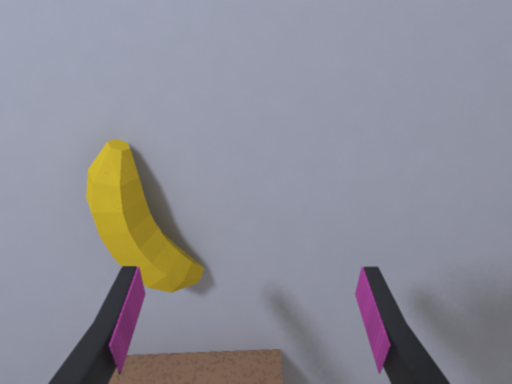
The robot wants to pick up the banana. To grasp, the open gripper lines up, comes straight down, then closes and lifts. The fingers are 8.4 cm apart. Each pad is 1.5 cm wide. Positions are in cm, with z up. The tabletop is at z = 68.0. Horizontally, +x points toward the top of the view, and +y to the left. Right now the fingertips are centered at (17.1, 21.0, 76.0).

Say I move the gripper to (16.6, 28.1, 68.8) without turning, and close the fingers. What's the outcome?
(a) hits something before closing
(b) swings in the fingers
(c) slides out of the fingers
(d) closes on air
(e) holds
e

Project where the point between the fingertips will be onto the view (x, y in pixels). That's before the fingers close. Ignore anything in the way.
(124, 190)

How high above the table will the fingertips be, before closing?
0.8 cm
